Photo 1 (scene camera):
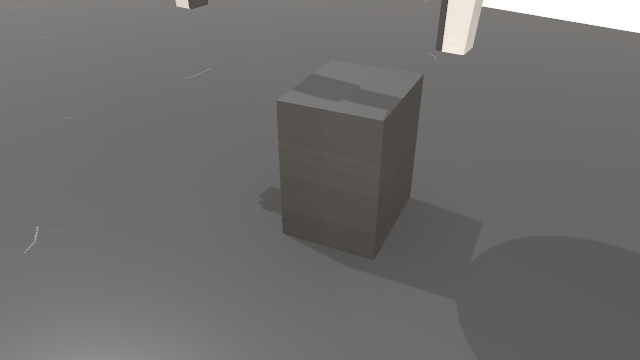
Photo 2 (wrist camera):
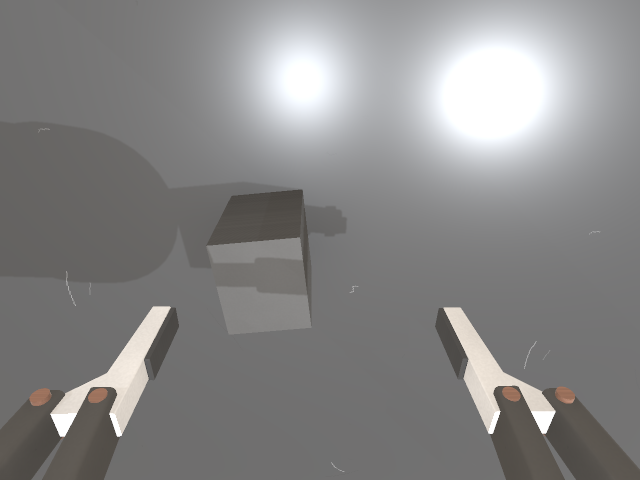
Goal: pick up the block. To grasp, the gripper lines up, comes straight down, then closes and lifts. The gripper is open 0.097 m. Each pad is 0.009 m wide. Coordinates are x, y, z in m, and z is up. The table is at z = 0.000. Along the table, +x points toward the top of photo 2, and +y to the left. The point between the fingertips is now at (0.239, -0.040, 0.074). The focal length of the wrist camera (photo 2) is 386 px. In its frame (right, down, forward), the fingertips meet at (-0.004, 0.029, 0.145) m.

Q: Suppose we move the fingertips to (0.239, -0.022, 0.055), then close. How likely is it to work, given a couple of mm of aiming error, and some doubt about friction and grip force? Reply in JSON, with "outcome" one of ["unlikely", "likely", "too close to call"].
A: {"outcome": "too close to call"}
